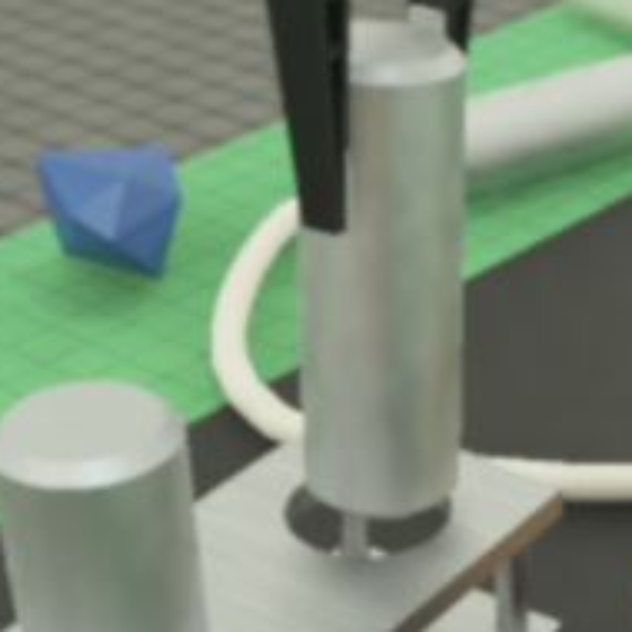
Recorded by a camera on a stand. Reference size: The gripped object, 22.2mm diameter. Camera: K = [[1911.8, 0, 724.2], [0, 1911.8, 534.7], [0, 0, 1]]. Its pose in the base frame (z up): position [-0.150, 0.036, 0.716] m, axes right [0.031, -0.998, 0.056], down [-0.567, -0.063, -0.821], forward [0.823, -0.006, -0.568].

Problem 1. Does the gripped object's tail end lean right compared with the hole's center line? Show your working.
Lower end at [382, 486]
50 mm back along its center line: [380, 158]
If it were straight, that would be at [364, 166]
The difference has a component of 16.4 px right
At about 7.73 px/mm, that's 16.4 / 7.73 = 2.1 mm
Its tail end leans asin(2.1 / 50) = 2° that way, so its lower end points left
So: yes

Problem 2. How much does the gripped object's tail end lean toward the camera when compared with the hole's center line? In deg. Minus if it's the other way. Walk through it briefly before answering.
If it were straight, the gripped object would be seen about 57° from end-on
It's seen about 60° from end-on
Its tail end leans 60 - 57 = 3° away from the camera, so its lower end points toward the camera
So: -3

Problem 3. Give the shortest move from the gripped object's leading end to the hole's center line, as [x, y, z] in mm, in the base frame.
[-1.3, 1.9, 0.0]

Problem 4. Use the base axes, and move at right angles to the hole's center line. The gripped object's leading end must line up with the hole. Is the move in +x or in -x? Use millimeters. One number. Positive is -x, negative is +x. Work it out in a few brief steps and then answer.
Move right ≈ -2.2 mm, along [0.21, -0.98, 0.00]
Move away from the camera ≈ -0.9 mm, along [0.98, 0.21, 0.00]
x: -2.2 × 0.21 + -0.9 × 0.98 = -1.3 mm
So: 1.3

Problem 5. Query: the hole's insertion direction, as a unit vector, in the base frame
[0.00, 0.00, -1.00]
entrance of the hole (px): [368, 508]
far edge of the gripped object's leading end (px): [380, 456]
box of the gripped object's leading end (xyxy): [318, 456, 445, 518]
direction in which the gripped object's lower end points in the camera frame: [-0.09, 0.85, 0.51]
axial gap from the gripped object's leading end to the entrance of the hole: 3.2 mm
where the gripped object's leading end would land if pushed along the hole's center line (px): [383, 504]
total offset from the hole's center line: 2.3 mm
